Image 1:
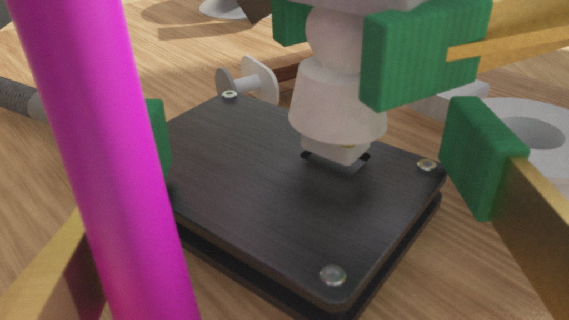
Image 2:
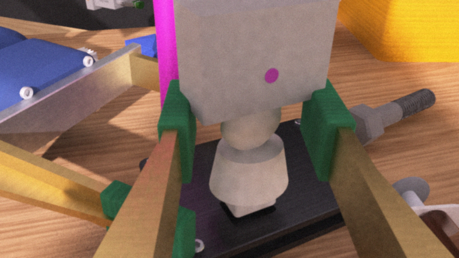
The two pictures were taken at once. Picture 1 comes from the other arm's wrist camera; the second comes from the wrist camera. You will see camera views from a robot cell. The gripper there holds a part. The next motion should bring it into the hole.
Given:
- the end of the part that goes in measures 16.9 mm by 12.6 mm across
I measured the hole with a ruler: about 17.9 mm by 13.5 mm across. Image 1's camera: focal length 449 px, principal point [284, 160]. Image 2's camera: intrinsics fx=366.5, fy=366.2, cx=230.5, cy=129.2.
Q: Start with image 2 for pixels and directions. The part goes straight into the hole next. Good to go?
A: Yes. It's lined up and straight, so guide it straight in.
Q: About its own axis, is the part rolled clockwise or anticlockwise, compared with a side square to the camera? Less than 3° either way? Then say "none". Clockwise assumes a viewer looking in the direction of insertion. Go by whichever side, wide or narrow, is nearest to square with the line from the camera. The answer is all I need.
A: Anticlockwise
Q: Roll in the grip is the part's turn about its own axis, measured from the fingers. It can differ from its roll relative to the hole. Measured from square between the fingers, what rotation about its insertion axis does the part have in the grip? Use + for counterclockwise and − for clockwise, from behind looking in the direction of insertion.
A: 25.0°
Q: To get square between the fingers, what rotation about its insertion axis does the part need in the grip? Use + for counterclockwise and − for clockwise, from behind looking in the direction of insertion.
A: -25.0°
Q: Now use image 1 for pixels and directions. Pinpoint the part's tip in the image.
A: [335, 147]
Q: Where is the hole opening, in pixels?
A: [335, 155]
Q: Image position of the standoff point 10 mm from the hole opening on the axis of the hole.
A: [336, 126]
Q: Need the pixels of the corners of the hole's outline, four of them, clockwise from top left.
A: [297, 156], [322, 136], [373, 155], [349, 177]
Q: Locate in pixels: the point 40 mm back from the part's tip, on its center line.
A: [343, 9]
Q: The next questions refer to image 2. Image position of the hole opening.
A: [247, 206]
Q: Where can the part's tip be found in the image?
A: [248, 200]
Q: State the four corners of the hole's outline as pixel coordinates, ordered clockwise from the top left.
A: [217, 201], [259, 187], [278, 210], [234, 226]
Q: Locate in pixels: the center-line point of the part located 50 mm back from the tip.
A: [253, 74]
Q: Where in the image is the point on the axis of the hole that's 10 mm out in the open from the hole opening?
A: [248, 185]
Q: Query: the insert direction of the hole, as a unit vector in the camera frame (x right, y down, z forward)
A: [-0.01, 0.84, 0.54]
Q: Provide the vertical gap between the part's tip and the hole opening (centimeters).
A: 0.28 cm
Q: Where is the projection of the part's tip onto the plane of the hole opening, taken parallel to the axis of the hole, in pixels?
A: [247, 205]
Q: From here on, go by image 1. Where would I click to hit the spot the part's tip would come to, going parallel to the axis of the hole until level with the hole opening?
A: [334, 155]
